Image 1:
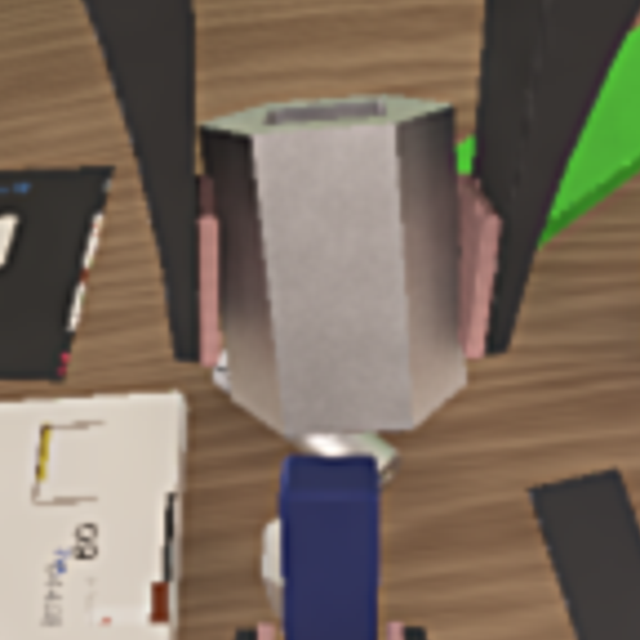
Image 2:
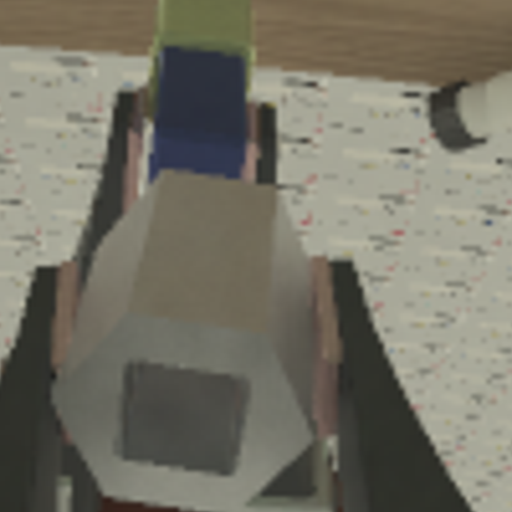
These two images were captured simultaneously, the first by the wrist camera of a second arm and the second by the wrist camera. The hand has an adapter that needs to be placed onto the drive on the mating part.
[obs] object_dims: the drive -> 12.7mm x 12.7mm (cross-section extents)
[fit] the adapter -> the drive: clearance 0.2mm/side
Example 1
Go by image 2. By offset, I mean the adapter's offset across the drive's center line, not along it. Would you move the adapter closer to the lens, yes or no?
Yes

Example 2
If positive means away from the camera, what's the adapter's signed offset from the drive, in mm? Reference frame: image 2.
+5.3 mm

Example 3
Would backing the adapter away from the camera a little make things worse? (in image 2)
Yes

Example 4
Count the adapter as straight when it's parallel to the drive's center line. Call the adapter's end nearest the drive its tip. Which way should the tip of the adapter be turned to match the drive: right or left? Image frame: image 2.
Left

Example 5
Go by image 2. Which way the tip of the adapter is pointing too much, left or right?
It points too much to the right.

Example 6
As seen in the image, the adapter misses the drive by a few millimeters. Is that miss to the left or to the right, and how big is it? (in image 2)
To the right, 2.0 mm
